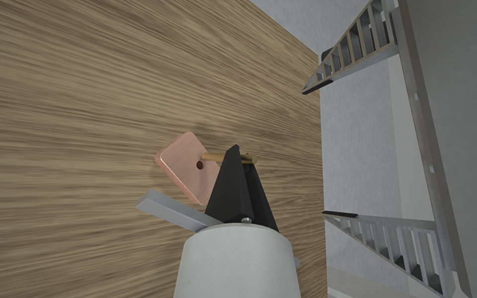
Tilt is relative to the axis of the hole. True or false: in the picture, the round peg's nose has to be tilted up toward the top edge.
False
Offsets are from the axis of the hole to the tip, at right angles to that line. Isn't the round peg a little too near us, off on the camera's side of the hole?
No
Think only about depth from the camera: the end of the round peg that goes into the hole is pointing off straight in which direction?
Toward the camera
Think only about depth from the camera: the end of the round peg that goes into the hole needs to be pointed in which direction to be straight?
Away from the camera
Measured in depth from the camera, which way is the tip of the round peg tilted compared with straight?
Toward the camera
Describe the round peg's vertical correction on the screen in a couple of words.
Move it down
